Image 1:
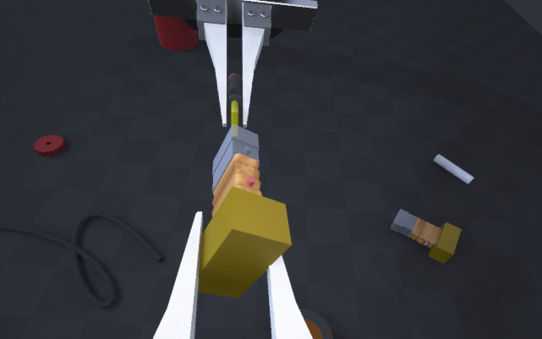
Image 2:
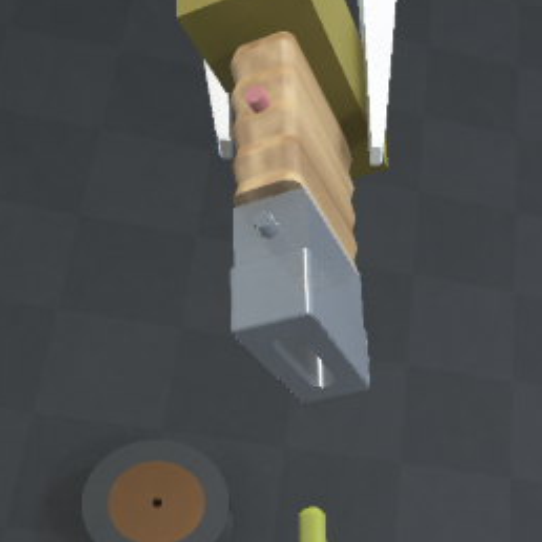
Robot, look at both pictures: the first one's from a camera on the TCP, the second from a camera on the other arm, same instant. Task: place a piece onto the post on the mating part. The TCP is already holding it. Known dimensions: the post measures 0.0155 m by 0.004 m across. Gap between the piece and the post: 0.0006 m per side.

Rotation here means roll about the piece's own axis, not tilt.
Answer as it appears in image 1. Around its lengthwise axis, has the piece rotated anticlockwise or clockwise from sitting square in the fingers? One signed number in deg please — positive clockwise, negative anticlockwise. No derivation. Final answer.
24.2
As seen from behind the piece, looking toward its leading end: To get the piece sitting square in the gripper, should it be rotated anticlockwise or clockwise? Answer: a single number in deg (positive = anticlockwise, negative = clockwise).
24.2
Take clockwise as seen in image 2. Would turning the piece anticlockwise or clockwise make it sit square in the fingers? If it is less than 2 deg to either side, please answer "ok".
Clockwise
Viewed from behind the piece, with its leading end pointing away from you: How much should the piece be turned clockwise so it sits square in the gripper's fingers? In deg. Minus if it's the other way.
-24.2
